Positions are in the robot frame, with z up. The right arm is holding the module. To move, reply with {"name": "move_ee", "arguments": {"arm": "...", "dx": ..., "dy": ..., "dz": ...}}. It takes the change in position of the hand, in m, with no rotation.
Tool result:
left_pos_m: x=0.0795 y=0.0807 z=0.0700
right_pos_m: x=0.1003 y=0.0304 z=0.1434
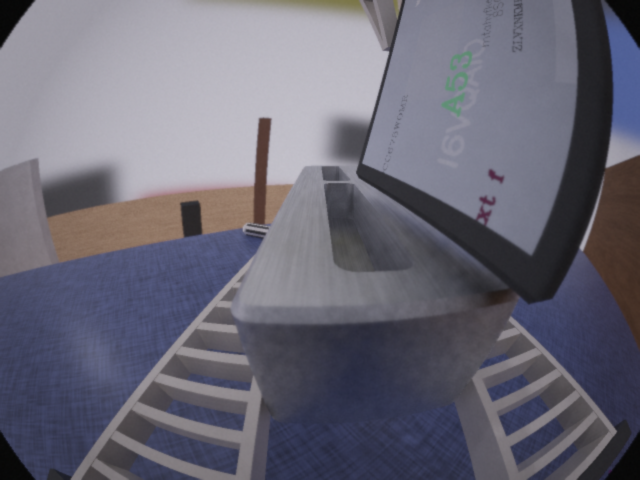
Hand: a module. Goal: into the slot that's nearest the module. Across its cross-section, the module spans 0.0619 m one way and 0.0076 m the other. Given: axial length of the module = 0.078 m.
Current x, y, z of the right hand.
x=0.1003 y=0.0304 z=0.1434
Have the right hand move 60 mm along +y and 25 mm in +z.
{"name": "move_ee", "arguments": {"arm": "right", "dx": 0.0000, "dy": 0.0600, "dz": 0.0250}}
